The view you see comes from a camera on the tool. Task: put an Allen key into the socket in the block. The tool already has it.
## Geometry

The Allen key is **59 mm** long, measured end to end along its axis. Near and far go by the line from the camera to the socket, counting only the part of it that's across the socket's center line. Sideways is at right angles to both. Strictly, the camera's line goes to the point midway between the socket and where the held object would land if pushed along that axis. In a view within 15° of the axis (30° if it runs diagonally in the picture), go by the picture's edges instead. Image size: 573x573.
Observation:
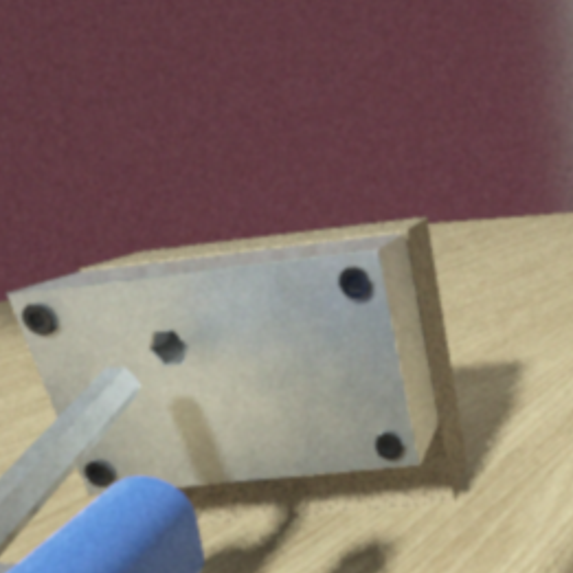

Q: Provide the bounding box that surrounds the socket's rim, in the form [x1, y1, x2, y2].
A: [151, 331, 185, 364]
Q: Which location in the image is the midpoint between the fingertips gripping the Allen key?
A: [31, 528]
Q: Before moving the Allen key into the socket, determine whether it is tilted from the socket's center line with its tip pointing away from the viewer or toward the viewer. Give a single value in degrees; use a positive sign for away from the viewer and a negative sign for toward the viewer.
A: -6
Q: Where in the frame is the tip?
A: [122, 381]
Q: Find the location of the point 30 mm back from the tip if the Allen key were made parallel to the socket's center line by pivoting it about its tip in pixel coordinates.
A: [23, 437]
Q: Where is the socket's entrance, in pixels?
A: [168, 348]
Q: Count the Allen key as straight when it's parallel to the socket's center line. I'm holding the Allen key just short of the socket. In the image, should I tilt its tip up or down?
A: Down
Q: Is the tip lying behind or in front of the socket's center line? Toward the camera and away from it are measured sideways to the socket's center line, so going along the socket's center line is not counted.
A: Behind
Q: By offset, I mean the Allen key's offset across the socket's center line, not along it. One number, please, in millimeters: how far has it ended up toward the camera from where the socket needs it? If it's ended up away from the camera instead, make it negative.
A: -3 mm
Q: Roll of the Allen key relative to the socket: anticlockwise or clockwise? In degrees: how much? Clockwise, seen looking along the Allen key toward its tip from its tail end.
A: Clockwise, 7°
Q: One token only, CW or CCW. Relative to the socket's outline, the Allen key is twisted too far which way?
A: CW
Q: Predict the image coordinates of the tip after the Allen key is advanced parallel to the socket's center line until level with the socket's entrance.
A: [162, 359]
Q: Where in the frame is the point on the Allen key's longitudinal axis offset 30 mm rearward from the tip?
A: [37, 474]
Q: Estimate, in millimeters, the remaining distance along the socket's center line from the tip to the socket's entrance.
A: 16 mm
